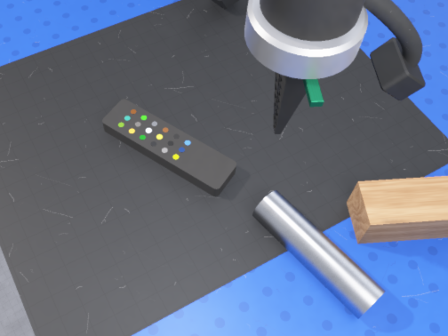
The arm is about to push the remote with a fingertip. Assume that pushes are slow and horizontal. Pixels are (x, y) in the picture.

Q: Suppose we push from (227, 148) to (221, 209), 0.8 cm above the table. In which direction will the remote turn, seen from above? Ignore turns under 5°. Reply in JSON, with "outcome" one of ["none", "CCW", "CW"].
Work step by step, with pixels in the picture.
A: In the picture, it goes mostly down.
The center of mass is at (167, 145).
The push's line passes right of the center of mass.
Pushing down, right of the center of mass, turns it clockwise.
Answer: {"outcome": "CW"}
